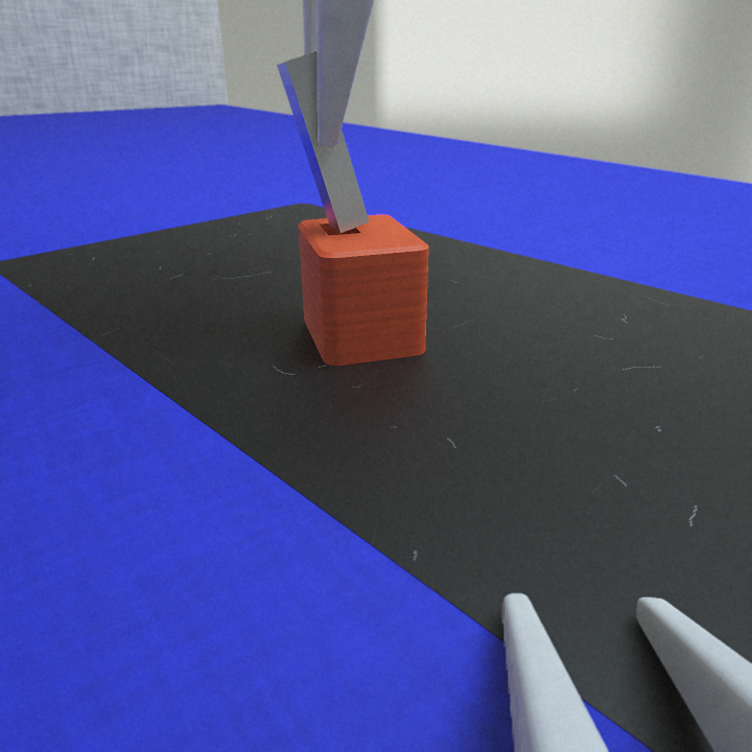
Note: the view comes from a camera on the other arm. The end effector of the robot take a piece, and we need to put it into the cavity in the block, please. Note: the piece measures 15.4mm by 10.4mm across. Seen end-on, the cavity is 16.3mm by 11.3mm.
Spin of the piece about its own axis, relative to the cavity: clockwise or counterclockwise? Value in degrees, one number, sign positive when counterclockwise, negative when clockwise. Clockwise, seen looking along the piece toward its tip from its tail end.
3
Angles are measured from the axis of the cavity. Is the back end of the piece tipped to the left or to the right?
left
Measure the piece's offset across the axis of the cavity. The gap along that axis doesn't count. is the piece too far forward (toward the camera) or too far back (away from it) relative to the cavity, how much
too far forward, 2.8 mm
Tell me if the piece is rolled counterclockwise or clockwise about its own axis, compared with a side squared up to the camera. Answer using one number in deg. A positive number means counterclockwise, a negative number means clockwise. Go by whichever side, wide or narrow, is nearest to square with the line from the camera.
12
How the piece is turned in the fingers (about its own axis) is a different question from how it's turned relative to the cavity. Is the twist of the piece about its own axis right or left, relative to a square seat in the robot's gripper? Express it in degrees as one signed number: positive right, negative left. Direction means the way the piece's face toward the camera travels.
2
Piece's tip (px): [349, 224]
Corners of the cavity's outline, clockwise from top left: [319, 224], [349, 221], [361, 232], [328, 235]
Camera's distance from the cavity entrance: 22.5 cm
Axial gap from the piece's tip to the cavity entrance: 2.1 mm
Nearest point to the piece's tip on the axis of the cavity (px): [339, 222]
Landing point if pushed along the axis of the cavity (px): [349, 230]
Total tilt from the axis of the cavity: 16°
